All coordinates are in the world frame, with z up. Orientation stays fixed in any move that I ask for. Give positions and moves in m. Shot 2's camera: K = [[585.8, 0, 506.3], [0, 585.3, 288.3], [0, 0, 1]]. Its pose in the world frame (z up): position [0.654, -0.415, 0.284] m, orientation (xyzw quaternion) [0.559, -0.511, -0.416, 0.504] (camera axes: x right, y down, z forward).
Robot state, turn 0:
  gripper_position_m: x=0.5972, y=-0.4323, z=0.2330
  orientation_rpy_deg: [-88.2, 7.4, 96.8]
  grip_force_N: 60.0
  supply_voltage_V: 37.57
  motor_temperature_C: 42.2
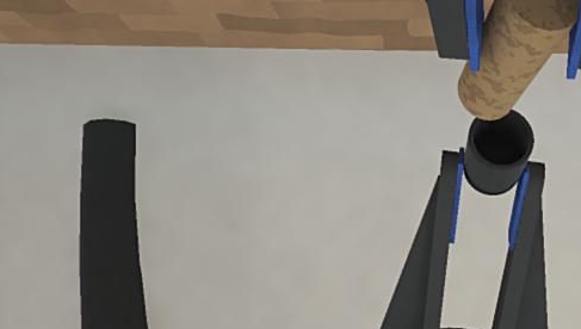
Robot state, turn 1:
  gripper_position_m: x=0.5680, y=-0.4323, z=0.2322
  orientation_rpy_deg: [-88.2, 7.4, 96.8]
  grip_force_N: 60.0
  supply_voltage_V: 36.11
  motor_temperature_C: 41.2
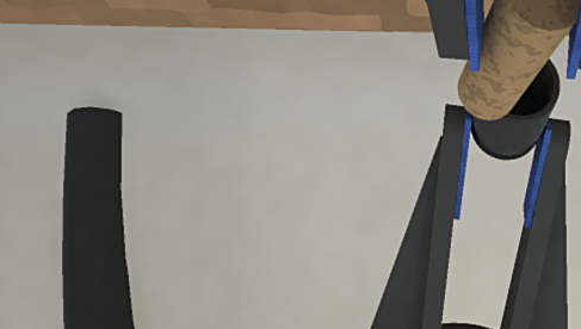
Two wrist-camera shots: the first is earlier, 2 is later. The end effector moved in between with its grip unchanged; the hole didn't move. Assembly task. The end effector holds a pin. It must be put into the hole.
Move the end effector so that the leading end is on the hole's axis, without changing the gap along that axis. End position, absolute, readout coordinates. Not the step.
x=0.5681, y=-0.4391, z=0.2297
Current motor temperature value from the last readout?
41.2 C
